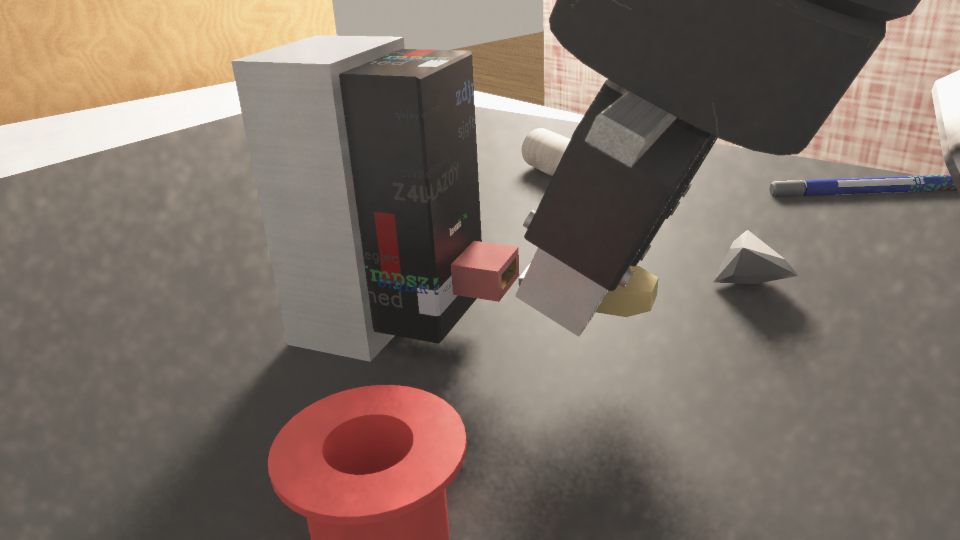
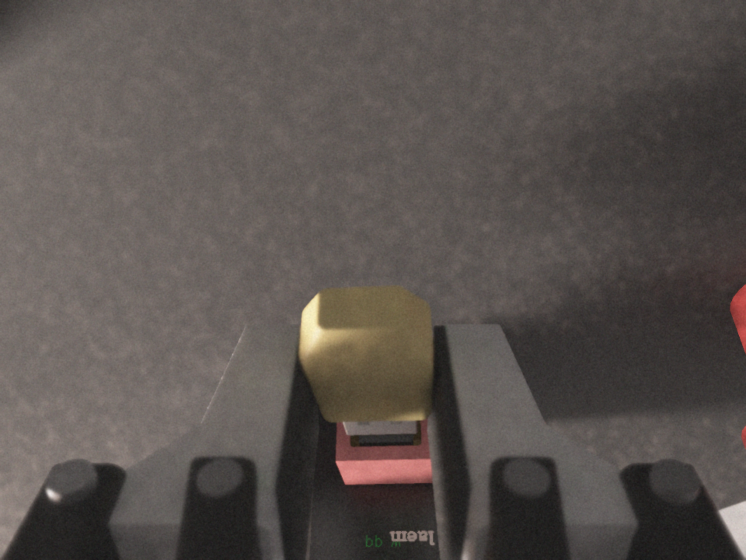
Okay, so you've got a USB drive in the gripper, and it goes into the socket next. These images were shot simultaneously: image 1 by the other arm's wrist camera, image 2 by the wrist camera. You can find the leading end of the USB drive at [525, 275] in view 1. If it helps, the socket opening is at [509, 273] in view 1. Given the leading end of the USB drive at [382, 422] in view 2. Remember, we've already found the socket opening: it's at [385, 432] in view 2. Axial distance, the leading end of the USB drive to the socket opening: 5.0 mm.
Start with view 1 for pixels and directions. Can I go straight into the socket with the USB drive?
Yes. It's lined up and straight, so push it straight in.
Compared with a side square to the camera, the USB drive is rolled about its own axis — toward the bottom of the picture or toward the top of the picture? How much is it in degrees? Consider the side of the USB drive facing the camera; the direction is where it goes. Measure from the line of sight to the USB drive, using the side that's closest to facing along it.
down, 28.8°
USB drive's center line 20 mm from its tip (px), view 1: [590, 284]
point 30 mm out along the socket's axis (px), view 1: [607, 287]
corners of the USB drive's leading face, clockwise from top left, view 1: [531, 260], [531, 273], [518, 291], [518, 277]
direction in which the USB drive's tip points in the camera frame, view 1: [-0.92, -0.13, 0.36]
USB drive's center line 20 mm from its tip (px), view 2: [373, 372]
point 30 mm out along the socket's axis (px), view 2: [372, 357]
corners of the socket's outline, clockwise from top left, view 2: [350, 419], [420, 417], [421, 445], [349, 447]
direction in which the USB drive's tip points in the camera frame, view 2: [0.08, 0.54, 0.84]
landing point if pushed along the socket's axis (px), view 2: [383, 432]
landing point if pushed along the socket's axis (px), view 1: [509, 273]
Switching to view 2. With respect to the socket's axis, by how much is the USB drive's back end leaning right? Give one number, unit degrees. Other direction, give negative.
0.0
